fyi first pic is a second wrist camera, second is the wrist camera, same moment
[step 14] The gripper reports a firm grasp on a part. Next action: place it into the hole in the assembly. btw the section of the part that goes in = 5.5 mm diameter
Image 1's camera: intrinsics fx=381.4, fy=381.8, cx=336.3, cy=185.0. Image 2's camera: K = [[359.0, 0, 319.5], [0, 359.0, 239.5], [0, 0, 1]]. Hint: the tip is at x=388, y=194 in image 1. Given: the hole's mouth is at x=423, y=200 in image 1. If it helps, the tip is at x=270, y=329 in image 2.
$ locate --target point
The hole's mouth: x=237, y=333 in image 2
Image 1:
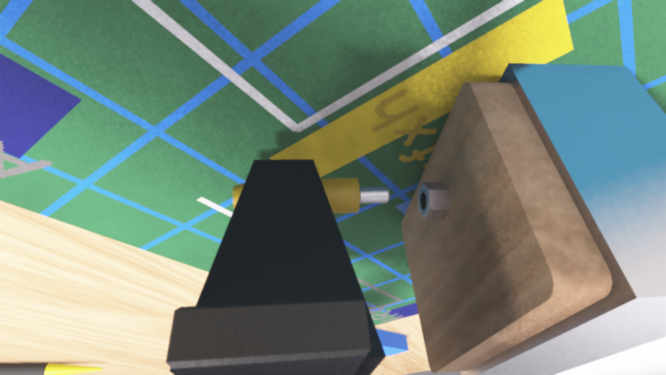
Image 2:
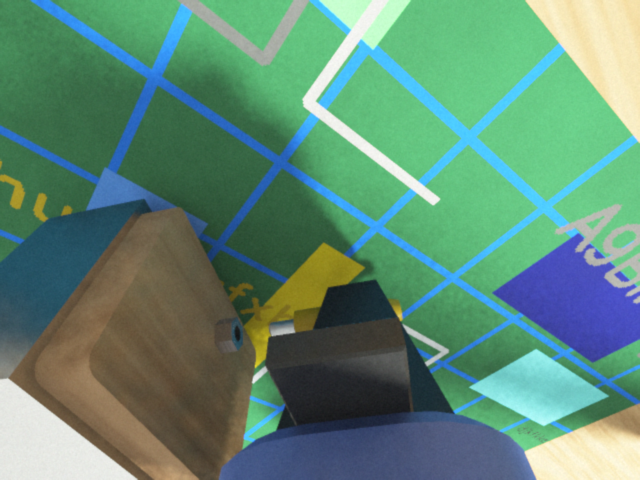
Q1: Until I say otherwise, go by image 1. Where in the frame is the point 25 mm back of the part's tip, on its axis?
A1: x=315, y=196

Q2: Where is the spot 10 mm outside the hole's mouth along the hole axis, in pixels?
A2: x=395, y=201

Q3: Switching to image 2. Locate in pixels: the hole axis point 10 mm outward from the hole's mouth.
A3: x=261, y=329

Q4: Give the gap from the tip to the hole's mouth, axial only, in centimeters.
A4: 1.26

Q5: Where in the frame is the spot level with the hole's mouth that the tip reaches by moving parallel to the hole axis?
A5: x=239, y=334

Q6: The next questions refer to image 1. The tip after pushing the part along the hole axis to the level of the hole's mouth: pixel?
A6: x=424, y=194

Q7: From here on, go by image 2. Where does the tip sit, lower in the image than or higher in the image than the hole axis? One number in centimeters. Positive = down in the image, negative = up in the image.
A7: 0.05

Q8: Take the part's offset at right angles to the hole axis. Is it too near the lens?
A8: No

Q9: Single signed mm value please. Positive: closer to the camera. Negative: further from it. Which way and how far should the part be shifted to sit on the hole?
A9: 2.5

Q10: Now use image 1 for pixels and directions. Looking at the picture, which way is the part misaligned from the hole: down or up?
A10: Up

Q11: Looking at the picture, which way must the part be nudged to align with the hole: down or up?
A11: Down
